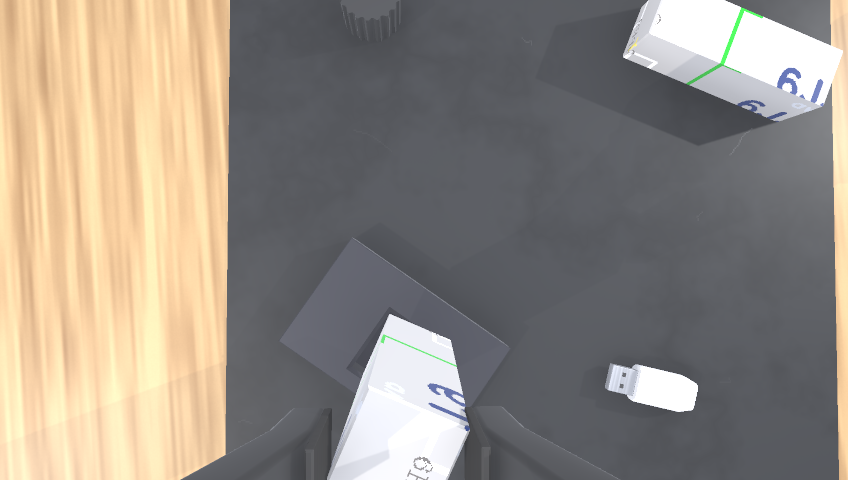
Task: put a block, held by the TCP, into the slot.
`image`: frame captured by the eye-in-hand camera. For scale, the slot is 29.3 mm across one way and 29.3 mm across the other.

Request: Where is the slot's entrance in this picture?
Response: (398, 358)
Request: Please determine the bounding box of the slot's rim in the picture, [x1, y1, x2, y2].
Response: [351, 312, 444, 405]
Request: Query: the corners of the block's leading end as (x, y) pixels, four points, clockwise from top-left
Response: (390, 315), (448, 340), (423, 397), (365, 372)
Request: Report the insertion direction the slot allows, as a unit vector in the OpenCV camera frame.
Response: [-0.05, 0.02, 1.00]
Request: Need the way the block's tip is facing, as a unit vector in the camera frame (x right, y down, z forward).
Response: [-0.01, -0.06, 1.00]
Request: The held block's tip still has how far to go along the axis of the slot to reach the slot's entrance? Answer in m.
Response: Can't tell exactly when looking along the axis: roughly 0.0030 to 0.0270 m. A side view would help.
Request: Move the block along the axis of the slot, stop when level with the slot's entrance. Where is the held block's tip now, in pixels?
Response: (406, 348)
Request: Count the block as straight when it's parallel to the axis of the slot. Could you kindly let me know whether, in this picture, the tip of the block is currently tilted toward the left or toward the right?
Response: The tip is tilted toward the right.
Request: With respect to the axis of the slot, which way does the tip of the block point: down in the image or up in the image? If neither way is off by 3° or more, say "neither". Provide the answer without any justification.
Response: up
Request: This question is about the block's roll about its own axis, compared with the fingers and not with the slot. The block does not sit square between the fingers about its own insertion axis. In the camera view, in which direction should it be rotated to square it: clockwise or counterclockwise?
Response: Counterclockwise
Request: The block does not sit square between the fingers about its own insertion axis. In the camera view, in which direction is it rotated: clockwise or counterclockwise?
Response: Clockwise
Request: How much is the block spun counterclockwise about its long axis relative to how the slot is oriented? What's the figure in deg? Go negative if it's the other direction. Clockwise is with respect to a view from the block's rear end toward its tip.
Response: 12
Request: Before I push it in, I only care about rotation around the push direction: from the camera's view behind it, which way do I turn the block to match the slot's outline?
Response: Clockwise
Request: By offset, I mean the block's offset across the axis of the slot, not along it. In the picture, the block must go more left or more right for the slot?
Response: More left
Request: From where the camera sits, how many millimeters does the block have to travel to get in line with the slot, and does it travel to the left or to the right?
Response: 3.4 mm, to the left
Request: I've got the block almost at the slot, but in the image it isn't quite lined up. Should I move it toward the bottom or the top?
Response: bottom
